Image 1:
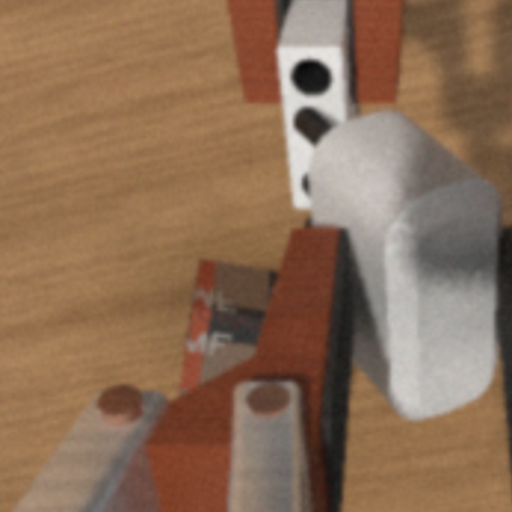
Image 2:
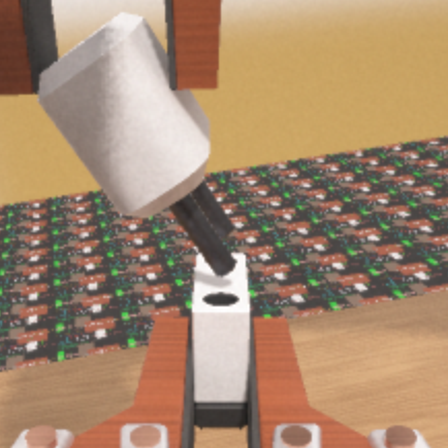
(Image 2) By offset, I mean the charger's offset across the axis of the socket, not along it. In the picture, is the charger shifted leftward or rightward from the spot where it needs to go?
It's shifted rightward.

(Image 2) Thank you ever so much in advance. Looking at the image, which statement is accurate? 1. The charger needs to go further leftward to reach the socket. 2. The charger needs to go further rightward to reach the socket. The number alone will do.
1

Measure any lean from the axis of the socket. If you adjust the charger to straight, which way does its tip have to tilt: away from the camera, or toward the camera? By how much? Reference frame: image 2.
Toward the camera, 2 degrees

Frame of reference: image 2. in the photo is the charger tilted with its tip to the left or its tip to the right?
right

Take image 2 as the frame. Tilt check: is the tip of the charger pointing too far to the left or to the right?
right

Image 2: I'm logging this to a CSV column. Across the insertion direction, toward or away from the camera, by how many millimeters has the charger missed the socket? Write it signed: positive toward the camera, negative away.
-5.0

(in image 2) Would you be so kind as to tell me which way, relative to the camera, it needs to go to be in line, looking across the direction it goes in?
Toward the camera
